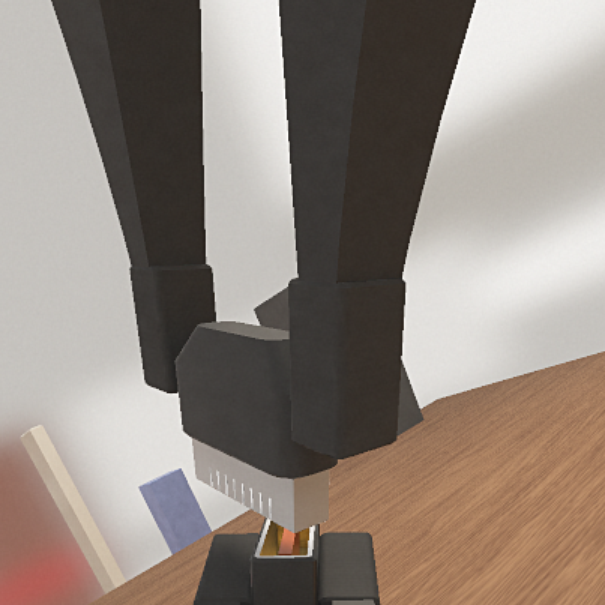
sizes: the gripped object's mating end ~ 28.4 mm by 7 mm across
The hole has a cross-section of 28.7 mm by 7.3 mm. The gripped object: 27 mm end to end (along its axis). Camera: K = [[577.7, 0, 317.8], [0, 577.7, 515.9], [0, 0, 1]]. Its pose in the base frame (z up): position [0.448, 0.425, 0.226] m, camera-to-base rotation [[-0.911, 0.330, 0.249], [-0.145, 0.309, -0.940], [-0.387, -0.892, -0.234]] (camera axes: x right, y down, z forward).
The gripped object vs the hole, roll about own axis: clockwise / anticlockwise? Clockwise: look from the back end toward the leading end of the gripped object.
anticlockwise
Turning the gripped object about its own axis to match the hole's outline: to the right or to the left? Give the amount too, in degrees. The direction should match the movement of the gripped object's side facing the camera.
42 deg left
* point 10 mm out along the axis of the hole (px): (287, 471)
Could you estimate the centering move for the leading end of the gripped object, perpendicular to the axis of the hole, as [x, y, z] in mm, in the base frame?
[-4.2, -3.6, -1.8]
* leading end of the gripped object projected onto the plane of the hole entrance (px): (258, 532)
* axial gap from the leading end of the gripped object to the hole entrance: 6 mm
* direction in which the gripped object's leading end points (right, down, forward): [0.00, 0.90, 0.44]
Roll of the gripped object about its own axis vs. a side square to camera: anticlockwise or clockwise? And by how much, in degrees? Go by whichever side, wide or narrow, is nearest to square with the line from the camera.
34 deg anticlockwise
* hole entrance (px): (289, 527)
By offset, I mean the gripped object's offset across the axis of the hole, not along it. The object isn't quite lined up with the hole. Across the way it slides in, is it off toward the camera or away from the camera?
toward
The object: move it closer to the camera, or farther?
Farther
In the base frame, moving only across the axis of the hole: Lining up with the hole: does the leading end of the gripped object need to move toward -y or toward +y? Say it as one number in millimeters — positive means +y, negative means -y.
-4
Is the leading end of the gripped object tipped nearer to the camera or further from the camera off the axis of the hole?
further
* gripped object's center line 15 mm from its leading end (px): (252, 410)
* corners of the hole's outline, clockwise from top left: (275, 505), (312, 505), (307, 555), (259, 556)
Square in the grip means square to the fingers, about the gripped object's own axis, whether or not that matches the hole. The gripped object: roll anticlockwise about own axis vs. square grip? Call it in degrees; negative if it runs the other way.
0
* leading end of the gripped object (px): (257, 498)
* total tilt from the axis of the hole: 10 deg
